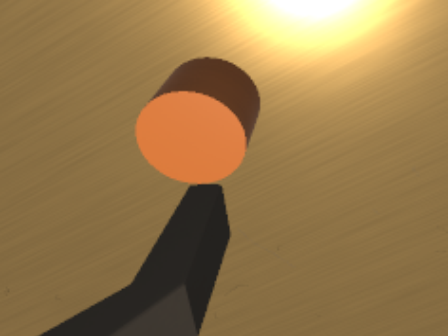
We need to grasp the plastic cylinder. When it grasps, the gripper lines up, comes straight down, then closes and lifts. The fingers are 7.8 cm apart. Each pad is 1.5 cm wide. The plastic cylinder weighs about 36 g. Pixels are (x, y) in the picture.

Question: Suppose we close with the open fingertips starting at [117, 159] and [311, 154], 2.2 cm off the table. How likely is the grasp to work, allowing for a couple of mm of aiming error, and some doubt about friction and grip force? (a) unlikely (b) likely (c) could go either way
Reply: c
